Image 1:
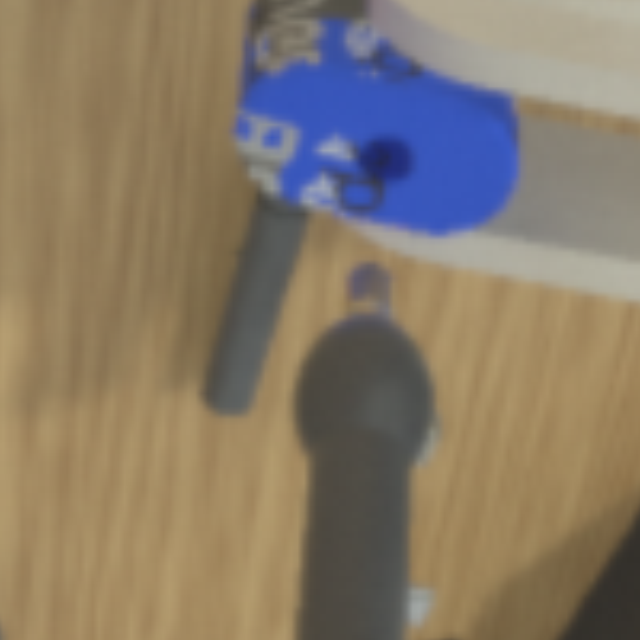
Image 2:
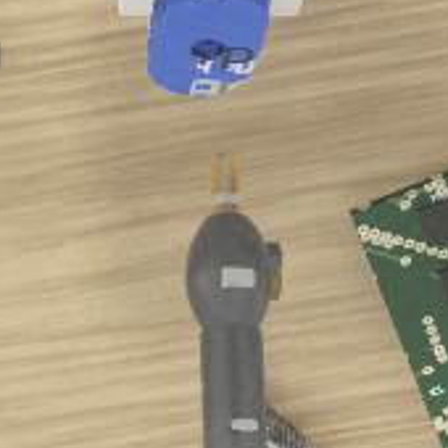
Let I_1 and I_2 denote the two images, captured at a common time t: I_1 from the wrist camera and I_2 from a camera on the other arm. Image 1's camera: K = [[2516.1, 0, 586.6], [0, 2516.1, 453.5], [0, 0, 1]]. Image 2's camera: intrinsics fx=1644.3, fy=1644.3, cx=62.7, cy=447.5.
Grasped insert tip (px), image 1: [370, 277]
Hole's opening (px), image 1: [386, 160]
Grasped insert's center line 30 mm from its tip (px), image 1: [354, 572]
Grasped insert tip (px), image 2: [224, 157]
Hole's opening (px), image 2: [208, 49]
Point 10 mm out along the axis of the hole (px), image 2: [210, 131]
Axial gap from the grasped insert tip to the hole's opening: 12.8 mm
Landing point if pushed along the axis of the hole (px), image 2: [221, 52]
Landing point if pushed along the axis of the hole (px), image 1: [373, 174]

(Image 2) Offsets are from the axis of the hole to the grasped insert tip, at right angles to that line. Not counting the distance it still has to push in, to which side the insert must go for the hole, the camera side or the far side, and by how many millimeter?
To the camera side, 0.8 mm.

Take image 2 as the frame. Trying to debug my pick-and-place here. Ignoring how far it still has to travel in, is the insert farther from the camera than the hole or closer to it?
Farther

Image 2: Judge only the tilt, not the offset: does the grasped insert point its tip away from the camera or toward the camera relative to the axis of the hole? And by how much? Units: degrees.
Toward, 1°
